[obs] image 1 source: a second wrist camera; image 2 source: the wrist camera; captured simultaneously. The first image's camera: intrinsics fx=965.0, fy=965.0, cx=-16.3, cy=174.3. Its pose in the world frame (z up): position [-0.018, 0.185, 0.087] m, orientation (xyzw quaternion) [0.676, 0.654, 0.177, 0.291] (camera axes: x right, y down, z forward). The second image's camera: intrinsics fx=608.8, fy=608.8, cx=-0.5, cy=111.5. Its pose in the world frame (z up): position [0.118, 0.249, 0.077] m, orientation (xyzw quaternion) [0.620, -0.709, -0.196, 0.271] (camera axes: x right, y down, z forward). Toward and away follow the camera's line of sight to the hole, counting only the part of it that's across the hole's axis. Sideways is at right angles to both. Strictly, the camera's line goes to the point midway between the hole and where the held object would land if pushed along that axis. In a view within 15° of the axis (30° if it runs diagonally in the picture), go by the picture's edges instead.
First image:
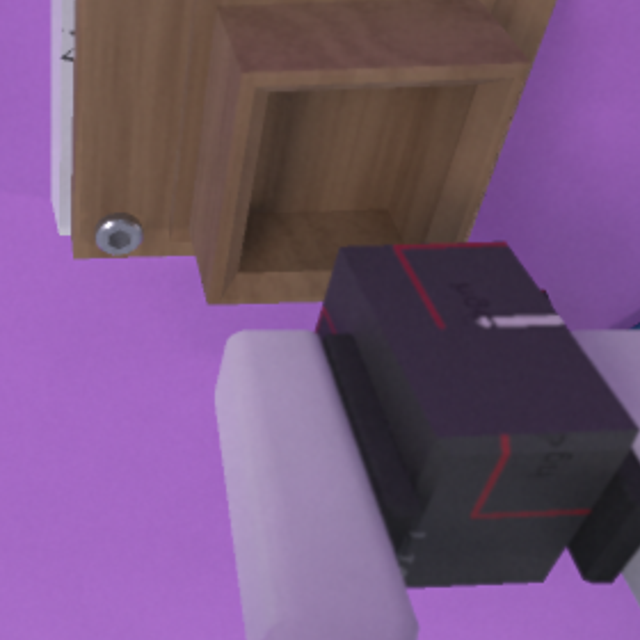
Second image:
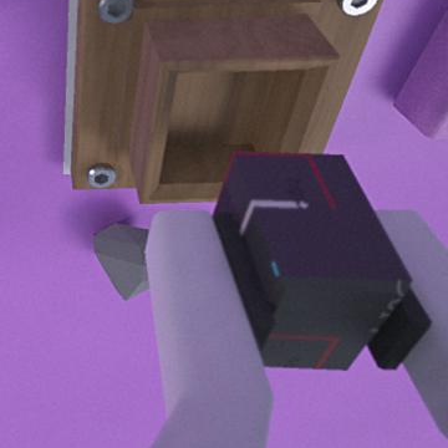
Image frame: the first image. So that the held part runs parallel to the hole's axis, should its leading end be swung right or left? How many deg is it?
3° right
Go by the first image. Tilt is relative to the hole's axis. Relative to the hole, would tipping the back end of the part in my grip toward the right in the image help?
No
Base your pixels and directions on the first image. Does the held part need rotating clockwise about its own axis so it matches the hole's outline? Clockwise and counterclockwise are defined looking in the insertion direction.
No
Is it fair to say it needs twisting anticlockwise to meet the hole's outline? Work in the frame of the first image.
Yes
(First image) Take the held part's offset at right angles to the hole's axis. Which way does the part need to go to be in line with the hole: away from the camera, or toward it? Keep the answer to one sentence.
It needs to go toward the camera.
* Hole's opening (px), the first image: (354, 198)
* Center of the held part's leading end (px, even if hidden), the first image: (390, 314)
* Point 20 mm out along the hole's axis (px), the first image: (423, 349)
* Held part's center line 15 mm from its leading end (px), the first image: (462, 451)
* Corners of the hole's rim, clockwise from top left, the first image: (273, 103), (486, 96), (423, 280), (241, 286)
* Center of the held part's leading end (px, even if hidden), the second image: (266, 195)
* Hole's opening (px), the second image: (230, 139)
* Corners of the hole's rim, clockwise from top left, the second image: (180, 80), (312, 76), (273, 189), (160, 192)
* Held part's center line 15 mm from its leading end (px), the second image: (301, 285)
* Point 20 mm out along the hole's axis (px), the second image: (273, 234)
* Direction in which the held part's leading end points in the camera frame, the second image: [0.05, -0.64, 0.76]
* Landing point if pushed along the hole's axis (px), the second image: (236, 130)
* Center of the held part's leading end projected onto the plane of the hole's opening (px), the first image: (344, 211)
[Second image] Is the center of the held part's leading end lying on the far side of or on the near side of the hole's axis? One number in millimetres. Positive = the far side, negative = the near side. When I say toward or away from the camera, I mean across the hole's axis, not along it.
-1.3
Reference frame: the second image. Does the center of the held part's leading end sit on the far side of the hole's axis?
No
